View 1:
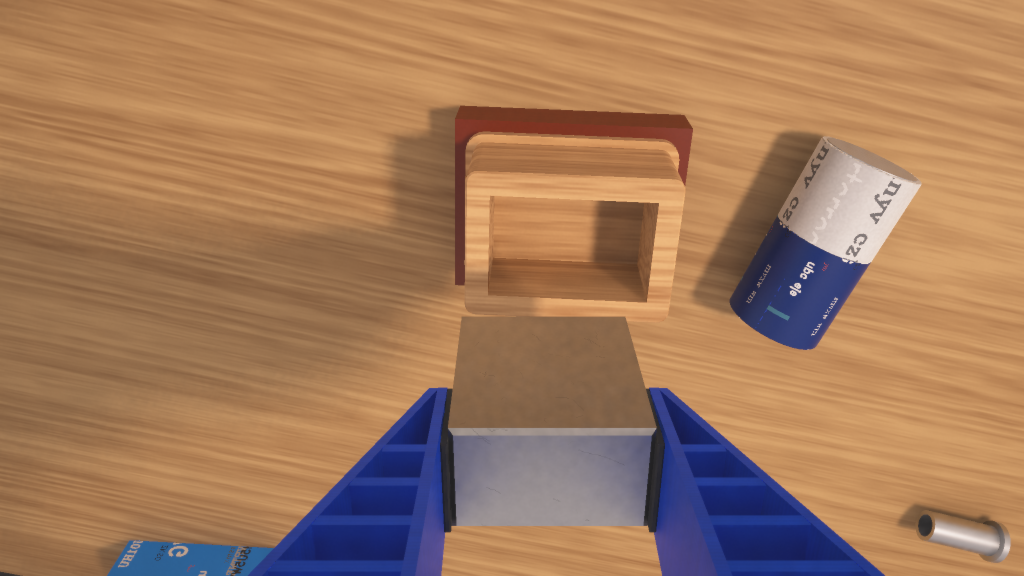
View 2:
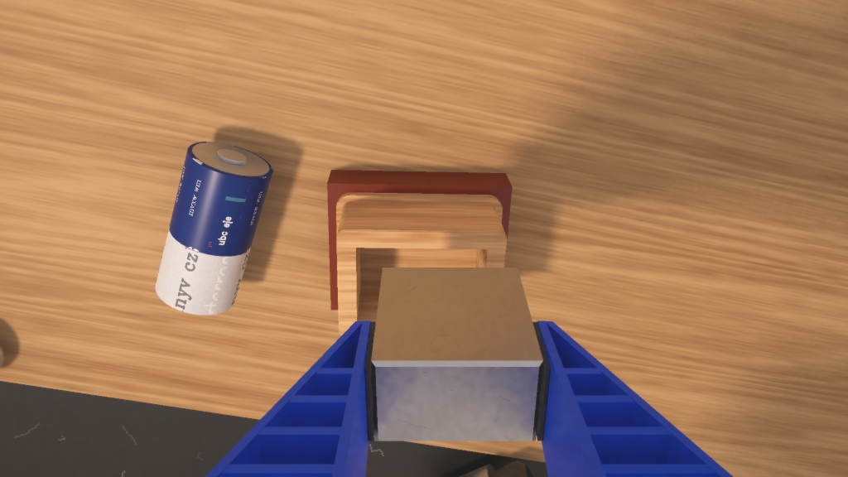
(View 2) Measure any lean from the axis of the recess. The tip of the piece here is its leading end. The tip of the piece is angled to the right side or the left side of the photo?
It is angled to the right side.

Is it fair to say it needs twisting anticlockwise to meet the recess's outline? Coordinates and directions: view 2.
No

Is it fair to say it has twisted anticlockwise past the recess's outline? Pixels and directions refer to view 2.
Yes

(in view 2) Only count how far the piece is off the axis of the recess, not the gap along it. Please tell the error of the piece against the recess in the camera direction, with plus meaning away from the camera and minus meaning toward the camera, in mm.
-10.7 mm

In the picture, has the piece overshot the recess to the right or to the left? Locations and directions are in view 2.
It has overshot to the right.
